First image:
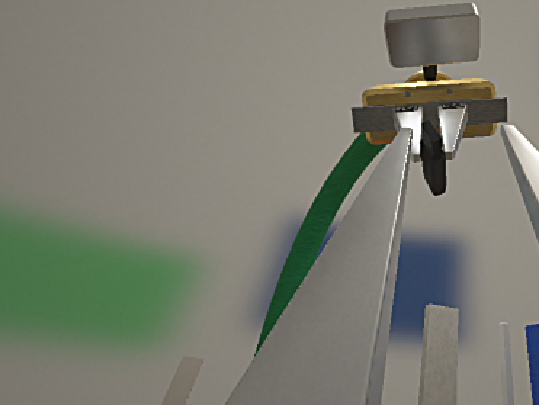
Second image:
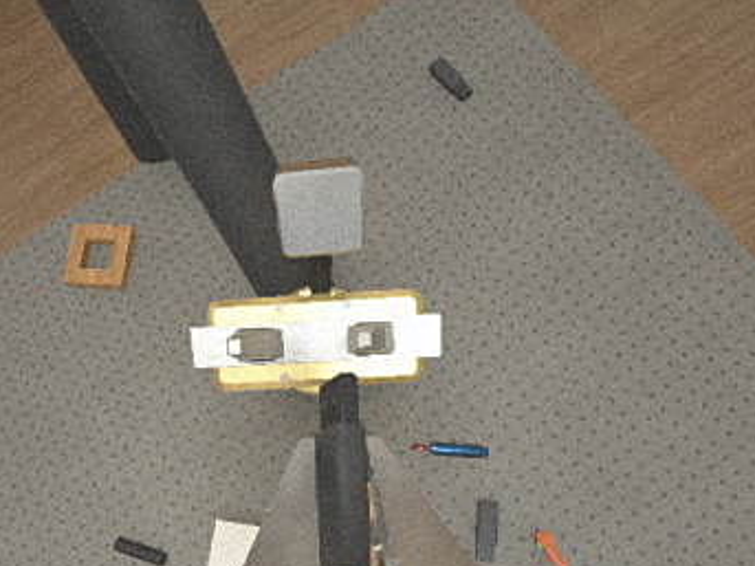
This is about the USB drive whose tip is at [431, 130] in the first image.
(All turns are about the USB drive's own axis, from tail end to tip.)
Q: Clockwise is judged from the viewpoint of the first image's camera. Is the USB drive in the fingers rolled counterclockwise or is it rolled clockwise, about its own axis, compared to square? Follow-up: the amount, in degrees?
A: counterclockwise, 23°
